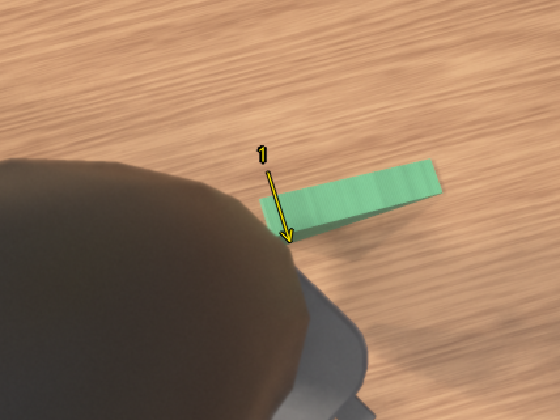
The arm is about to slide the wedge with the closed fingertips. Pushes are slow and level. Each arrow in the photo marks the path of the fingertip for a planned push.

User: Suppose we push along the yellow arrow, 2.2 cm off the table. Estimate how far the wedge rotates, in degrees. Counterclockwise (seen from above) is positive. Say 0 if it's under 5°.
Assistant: 34
